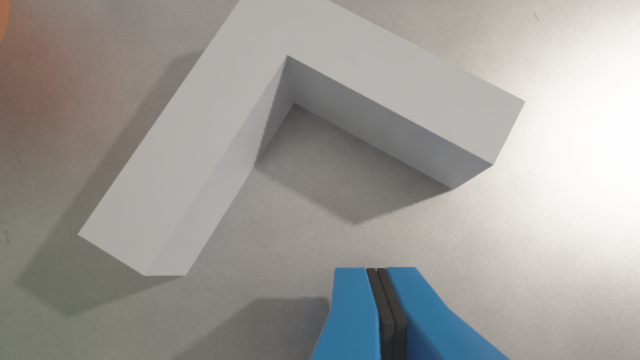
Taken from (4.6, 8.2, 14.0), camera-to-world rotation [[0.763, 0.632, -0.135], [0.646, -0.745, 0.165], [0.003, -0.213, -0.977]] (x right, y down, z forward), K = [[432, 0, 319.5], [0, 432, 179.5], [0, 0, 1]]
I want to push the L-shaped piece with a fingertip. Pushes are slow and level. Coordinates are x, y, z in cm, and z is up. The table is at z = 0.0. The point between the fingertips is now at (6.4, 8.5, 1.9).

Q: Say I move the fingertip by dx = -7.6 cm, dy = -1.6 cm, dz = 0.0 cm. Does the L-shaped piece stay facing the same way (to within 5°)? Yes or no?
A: No

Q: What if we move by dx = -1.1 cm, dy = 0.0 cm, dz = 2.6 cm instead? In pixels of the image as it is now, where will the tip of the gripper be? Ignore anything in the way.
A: (351, 284)
